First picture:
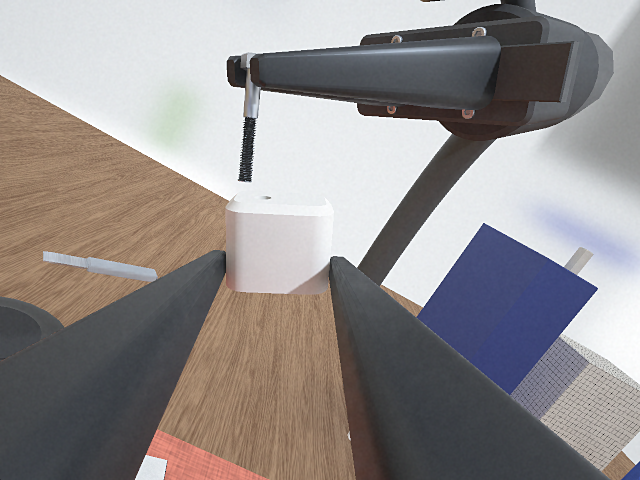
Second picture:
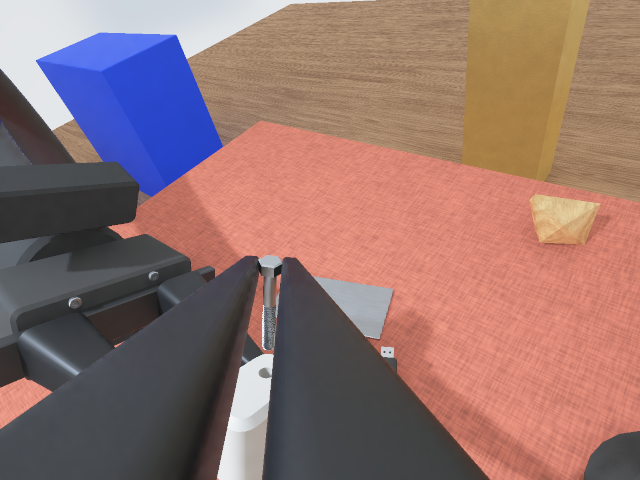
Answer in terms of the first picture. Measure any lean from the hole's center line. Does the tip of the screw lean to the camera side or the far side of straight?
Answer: It leans to the camera side, by 3.5°.

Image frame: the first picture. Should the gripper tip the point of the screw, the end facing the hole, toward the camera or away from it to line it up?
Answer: Away from it

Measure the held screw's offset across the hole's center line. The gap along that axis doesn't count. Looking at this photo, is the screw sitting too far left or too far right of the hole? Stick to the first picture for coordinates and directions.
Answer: It's sitting too far left.

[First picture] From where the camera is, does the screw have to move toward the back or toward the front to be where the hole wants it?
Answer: back

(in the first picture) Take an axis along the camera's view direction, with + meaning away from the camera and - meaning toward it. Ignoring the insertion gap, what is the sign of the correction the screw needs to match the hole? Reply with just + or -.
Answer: +

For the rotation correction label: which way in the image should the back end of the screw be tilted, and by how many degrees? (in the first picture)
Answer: Left, 4.3°

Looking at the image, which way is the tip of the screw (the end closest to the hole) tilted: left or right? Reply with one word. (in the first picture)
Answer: left

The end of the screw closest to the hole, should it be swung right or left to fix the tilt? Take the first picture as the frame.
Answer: It should be swung right.
